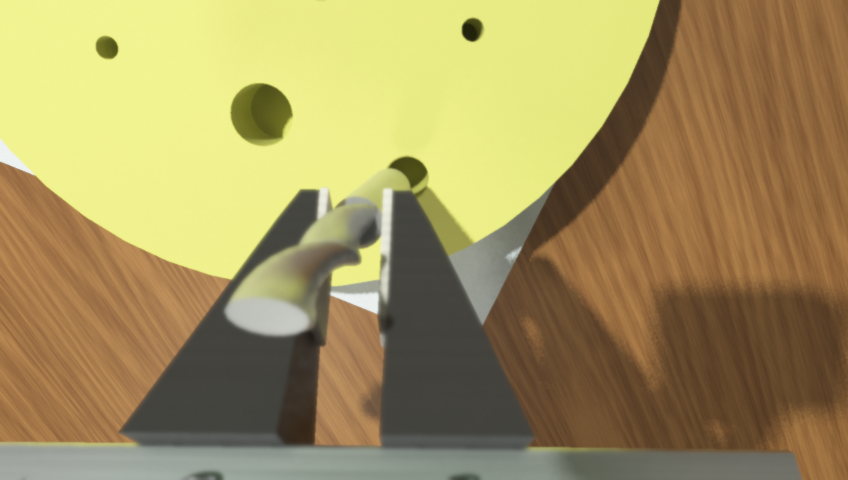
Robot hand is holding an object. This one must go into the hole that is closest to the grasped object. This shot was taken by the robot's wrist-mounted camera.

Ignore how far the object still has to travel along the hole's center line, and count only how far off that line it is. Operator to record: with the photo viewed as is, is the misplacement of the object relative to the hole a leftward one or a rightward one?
Leftward
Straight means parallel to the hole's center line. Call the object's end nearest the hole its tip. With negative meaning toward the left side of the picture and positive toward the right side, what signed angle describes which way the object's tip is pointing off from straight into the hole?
+8°
